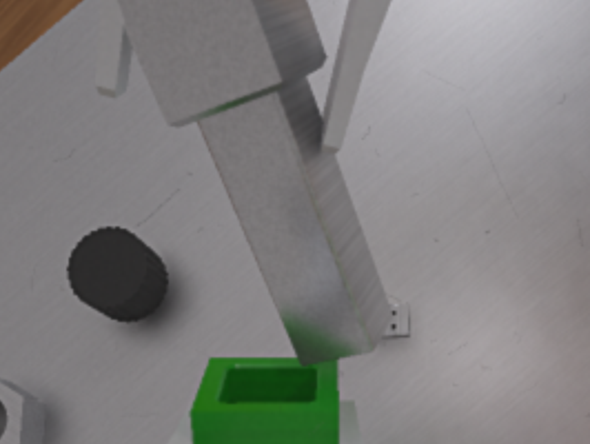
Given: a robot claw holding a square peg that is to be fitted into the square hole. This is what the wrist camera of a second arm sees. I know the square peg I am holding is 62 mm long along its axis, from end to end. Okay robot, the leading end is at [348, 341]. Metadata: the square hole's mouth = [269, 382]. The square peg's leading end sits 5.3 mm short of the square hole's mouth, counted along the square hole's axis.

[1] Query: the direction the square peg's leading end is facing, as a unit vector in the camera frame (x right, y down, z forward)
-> [0.34, 0.85, 0.41]
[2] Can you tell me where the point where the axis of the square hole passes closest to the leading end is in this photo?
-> [268, 353]
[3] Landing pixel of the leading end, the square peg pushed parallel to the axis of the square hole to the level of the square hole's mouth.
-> [348, 369]
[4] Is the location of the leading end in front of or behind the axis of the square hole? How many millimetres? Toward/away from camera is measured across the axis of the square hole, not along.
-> behind, 5 mm
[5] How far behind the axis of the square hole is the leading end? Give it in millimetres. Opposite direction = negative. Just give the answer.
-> 5
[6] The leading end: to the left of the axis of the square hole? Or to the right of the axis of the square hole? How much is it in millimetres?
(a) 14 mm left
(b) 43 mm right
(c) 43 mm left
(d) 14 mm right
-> d
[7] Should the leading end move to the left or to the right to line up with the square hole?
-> left
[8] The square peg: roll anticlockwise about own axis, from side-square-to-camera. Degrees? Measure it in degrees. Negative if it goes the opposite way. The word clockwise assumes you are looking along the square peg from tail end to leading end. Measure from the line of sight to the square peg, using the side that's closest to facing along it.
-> -25.8
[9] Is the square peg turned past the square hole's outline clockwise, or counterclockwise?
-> clockwise
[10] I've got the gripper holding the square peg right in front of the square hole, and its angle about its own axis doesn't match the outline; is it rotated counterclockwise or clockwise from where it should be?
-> It's rotated 19.3° clockwise from where it should be.
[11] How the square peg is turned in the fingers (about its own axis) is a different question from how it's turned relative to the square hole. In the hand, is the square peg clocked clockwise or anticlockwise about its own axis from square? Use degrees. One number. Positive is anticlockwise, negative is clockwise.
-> -24.5
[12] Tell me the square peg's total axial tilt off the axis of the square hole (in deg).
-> 20.3°
